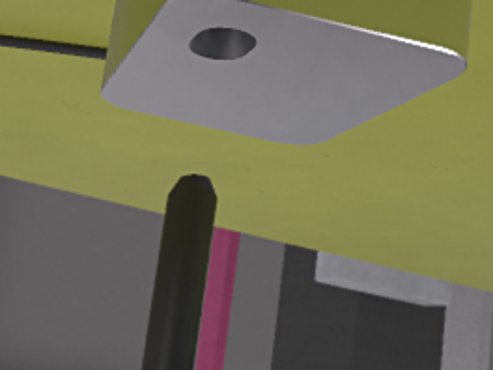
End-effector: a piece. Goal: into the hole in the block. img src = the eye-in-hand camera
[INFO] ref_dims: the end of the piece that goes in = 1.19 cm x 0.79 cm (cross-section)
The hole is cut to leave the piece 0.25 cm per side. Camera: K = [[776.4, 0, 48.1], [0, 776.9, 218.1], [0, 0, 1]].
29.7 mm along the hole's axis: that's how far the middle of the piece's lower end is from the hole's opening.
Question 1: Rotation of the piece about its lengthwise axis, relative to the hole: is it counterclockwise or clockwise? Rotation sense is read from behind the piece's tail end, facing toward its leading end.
Clockwise
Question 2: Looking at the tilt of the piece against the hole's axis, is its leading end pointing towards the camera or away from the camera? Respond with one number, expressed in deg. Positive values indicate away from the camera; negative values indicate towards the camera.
0.1
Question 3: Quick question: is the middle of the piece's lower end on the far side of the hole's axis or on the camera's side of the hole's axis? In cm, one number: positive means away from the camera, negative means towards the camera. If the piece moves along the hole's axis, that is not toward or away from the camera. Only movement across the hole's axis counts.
0.10
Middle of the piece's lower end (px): (195, 178)
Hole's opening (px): (221, 44)
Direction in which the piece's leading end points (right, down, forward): [0.17, -0.97, 0.18]
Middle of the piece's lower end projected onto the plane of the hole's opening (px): (213, 45)
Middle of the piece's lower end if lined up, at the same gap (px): (203, 178)
